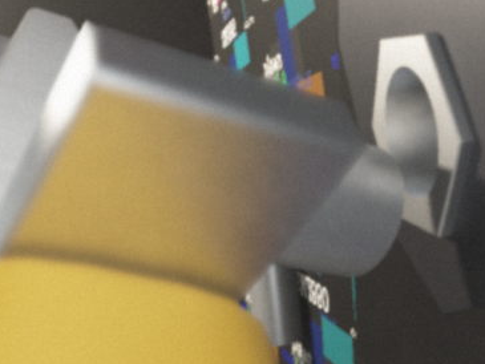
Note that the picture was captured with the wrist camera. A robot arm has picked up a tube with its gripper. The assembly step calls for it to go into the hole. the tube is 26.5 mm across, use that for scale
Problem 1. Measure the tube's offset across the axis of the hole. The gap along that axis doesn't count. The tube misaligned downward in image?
Yes

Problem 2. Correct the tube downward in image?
No

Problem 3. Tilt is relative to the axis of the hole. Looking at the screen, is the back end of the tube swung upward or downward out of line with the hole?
upward

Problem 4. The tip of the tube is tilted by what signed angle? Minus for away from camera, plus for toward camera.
-22°

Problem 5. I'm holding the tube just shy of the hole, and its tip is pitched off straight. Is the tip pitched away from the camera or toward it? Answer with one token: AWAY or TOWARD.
AWAY
